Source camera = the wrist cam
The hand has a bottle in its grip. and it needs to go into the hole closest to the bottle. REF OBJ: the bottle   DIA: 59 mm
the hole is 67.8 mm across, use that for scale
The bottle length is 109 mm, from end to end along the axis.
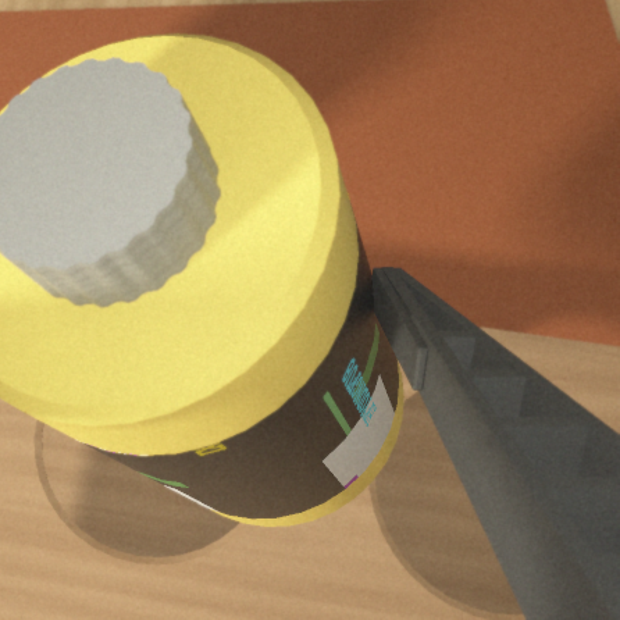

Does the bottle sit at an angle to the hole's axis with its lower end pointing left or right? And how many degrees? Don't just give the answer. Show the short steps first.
Lower end at (275, 398)
50 mm back along its center line: (214, 325)
If it were straight, that would be at (306, 322)
The difference has a component of 90.2 px left
At about 5.53 px/mm, that's 90.2 / 5.53 = 16.3 mm
Its back end leans asin(16.3 / 50) = 19° that way, so its lower end points right
Final answer: right, 19°

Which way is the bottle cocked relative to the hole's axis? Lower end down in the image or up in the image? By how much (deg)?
down, 1°

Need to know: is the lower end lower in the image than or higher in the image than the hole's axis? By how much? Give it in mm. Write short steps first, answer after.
Lower end at (275, 398), hole at (157, 435)
Gap along the axis ≈ 49.6 mm
Pushed straight in, it lands at (256, 444)
Its miss has a component of 9.6 px down in the image
Scale that way ≈ 3.41 px/mm
Offset = 9.6 / 3.41 = 2.8 mm
Final answer: lower, 2.8 mm

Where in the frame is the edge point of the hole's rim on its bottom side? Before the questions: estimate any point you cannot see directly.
(156, 556)

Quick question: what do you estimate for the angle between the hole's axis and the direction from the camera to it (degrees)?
13°

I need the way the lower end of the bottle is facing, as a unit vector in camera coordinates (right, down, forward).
[0.33, 0.38, 0.86]
